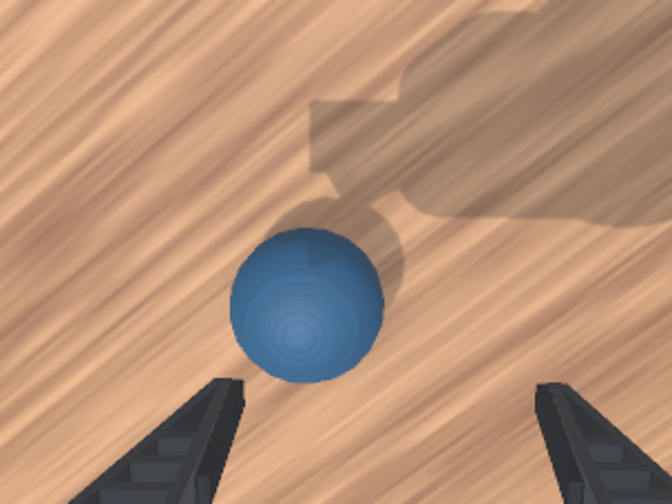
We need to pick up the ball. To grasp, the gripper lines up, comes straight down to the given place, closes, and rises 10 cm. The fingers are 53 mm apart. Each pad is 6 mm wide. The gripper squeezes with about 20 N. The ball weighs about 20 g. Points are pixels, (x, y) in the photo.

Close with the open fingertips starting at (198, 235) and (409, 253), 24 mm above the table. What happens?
A finger catches its edge, and pushes it aside.
